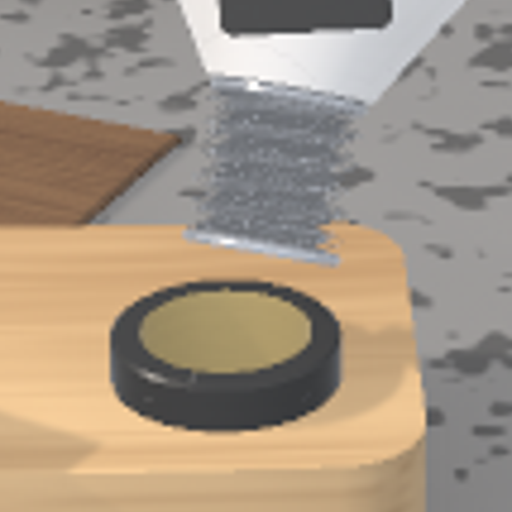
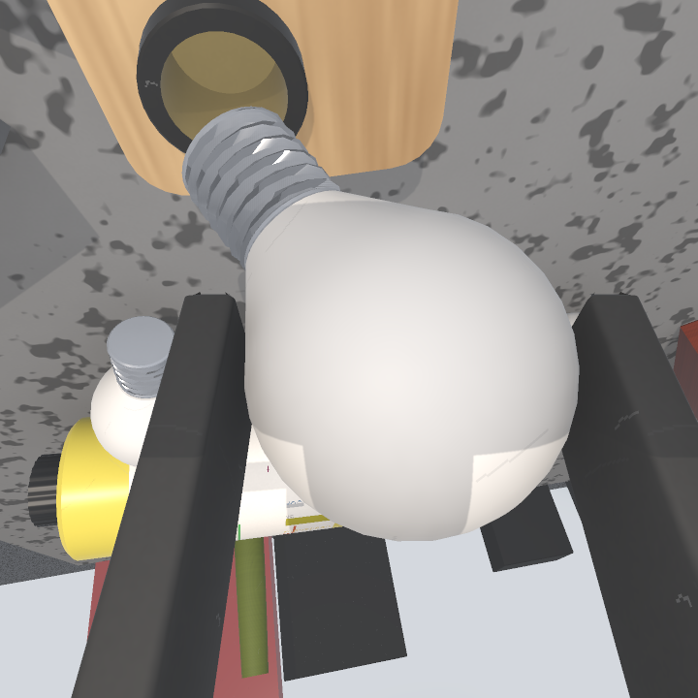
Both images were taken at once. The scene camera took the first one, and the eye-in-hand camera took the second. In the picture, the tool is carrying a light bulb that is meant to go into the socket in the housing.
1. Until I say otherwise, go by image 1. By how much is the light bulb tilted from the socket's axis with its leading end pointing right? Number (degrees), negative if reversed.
-11
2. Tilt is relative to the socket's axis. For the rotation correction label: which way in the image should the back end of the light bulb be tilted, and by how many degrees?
Left, 11°
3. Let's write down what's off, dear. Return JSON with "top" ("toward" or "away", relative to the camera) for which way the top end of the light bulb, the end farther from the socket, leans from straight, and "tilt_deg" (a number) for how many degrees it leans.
{"top": "away", "tilt_deg": 27}
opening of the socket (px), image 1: (225, 330)
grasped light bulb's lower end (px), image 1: (260, 254)
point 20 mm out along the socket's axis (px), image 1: (222, 155)
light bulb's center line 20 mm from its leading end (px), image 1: (295, 60)
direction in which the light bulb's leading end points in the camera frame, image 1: [-0.18, 0.98, -0.02]
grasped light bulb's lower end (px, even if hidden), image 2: (234, 157)
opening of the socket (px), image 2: (226, 98)
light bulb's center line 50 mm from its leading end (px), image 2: (467, 448)
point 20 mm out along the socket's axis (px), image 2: (230, 189)
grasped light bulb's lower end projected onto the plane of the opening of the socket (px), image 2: (232, 121)
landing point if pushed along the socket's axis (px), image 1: (261, 329)
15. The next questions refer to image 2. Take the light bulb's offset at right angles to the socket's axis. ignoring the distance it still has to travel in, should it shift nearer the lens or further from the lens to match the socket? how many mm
nearer the lens, 3.6 mm
